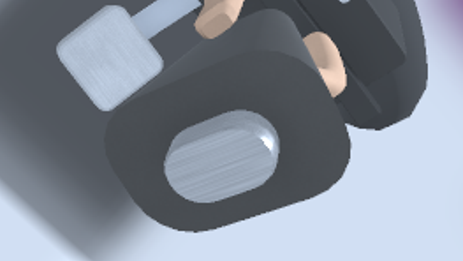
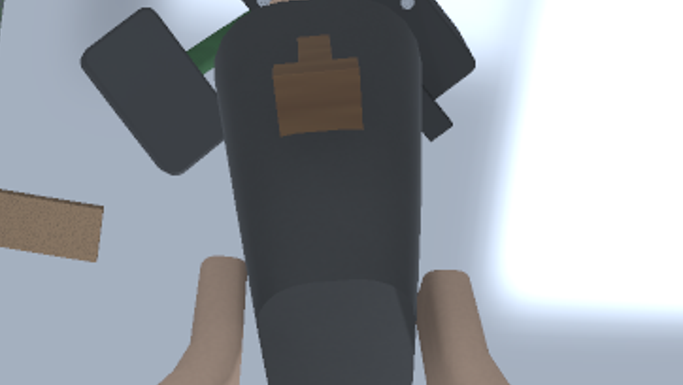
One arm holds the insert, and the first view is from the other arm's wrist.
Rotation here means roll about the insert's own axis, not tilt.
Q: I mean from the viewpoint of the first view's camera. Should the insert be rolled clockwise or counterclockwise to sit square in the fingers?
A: Counterclockwise
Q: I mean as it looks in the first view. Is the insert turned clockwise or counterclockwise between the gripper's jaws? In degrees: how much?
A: Clockwise, 11°
